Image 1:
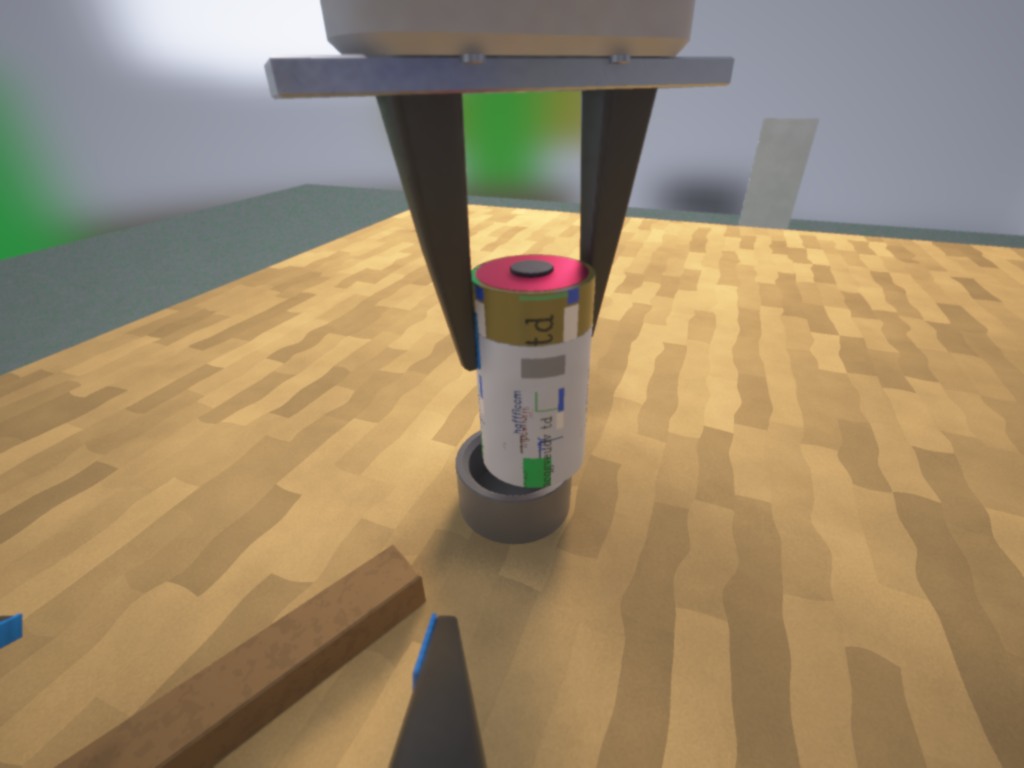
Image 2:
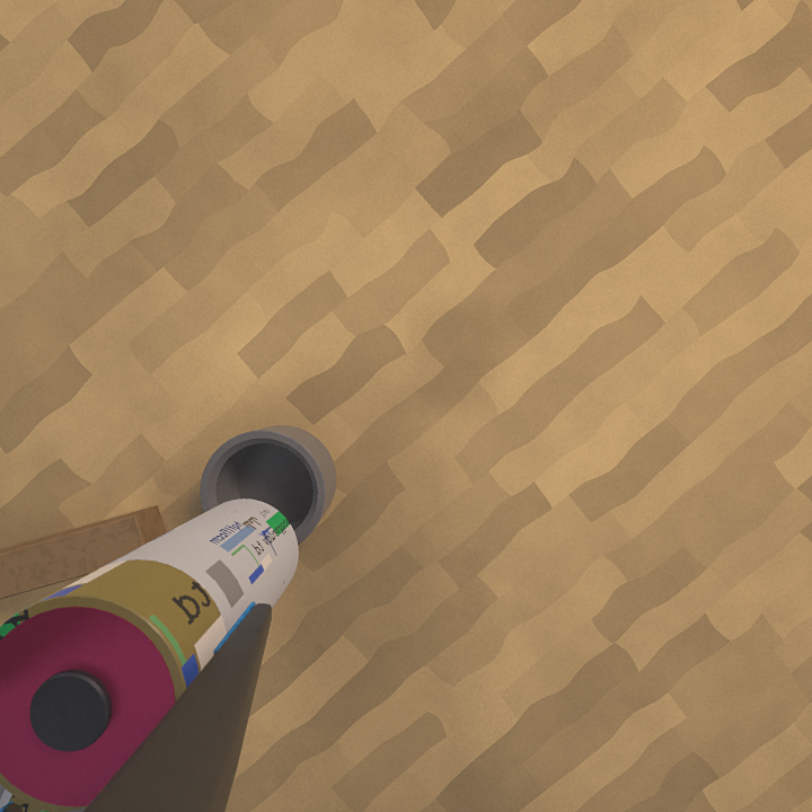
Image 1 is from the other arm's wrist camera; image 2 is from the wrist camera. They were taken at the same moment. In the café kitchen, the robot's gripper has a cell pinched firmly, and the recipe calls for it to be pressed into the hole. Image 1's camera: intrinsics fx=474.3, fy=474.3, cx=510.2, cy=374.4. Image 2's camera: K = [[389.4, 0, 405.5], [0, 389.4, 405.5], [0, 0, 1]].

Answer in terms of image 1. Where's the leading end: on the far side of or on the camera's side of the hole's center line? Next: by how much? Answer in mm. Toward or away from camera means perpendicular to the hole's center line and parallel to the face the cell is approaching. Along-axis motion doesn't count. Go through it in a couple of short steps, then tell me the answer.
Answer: Image 1: leading end at (533, 452), hole at (514, 457)
Image 2: leading end at (244, 552), hole at (262, 493)
Let g be the gap along the axis, d the offset away from image 1's camera, and s the offset to the right in image 1
s ≈ 6.6 mm
In image 1 it looks 1.5 mm out along the axis: 0.75 g + 0.67 d - 0.02 s = 1.5
In image 2 it looks 13.6 mm out along the axis: 0.41 g - 0.81 d - 0.41 s = 13.6
Solving: g = 13.9 mm, d = -13.1 mm
Answer: 13.1 mm to the camera's side

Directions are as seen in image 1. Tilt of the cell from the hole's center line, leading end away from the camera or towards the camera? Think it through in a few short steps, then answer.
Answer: If it were straight, the cell would be seen about 49° from end-on
It's seen about 50° from end-on
Its rear end leans 50 - 49 = 1° away from the camera, so its leading end points towards the camera
Answer: towards

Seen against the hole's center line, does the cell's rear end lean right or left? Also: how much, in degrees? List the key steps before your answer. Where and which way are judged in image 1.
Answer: Leading end at (533, 452)
50 mm back along its center line: (532, 310)
If it were straight, that would be at (534, 312)
The difference has a component of 2.7 px left
At about 3.67 px/mm, that's 2.7 / 3.67 = 0.7 mm
Its rear end leans asin(0.7 / 50) = 1° that way, so its leading end points right
Answer: 1° left

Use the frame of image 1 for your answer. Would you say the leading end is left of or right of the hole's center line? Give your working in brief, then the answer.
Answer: Leading end at (533, 452), hole at (514, 457)
Gap along the axis ≈ 13.8 mm
Pushed straight in, it lands at (532, 483)
Its miss has a component of 18.5 px right
Scale that way ≈ 2.83 px/mm
Offset = 18.5 / 2.83 = 6.5 mm
Answer: right
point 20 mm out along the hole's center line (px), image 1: (513, 413)
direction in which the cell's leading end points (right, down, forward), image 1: [0.03, 0.86, 0.50]
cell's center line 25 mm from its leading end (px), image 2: (202, 591)
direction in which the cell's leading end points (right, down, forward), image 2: [0.00, 0.00, 1.00]
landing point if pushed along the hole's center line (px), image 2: (261, 535)

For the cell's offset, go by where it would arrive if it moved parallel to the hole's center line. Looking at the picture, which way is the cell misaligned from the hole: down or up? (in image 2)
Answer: Down

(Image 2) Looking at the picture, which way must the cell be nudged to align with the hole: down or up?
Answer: Up
